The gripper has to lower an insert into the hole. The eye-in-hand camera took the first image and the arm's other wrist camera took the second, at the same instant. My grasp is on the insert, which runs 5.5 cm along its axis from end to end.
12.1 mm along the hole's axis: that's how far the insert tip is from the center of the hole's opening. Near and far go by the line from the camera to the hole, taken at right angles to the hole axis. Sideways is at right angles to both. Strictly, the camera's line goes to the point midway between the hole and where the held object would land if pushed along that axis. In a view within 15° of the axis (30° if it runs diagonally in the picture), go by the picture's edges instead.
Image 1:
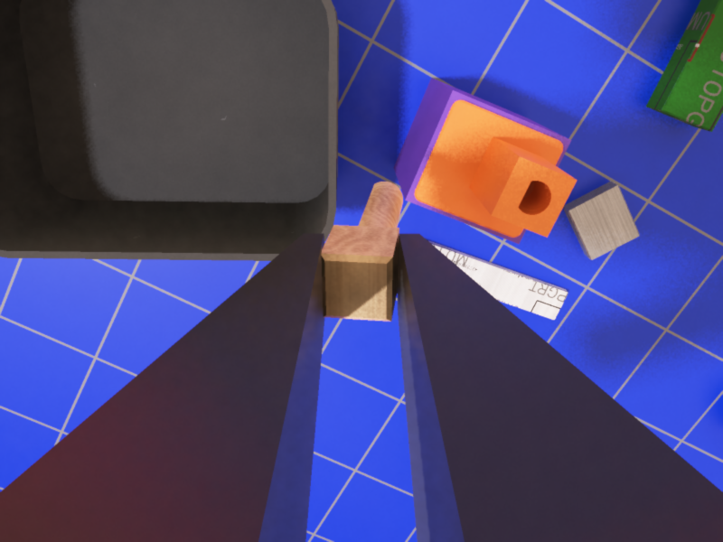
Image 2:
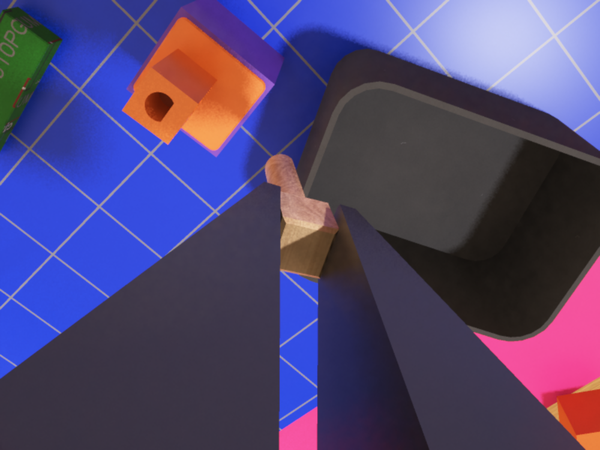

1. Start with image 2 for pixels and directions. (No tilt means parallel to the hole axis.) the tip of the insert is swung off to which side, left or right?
left

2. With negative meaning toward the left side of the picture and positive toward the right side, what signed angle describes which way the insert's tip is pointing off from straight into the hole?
-8°

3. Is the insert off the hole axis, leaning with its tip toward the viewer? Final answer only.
no

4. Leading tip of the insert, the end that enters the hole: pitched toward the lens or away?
Away

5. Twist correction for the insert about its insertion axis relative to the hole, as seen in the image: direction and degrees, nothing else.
clockwise 22°

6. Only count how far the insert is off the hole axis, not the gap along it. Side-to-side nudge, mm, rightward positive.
-43.1 mm

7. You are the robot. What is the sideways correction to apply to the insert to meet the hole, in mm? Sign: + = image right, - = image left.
-43.1 mm
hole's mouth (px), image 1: (533, 197)
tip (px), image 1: (384, 198)
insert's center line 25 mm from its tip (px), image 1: (373, 233)
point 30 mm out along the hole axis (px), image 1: (567, 228)
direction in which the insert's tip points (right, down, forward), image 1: [0.13, -0.42, 0.90]
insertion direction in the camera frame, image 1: [-0.03, -0.35, 0.94]
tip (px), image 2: (280, 168)
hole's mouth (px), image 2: (159, 107)
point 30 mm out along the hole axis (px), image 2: (130, 135)
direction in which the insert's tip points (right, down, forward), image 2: [-0.13, -0.44, 0.89]
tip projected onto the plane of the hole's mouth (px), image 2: (282, 155)
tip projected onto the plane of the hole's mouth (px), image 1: (382, 188)

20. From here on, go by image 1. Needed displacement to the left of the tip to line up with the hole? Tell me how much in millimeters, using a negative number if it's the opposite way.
-43.6

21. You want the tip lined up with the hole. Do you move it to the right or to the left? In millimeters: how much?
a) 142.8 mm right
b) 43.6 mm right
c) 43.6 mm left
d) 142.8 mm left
b
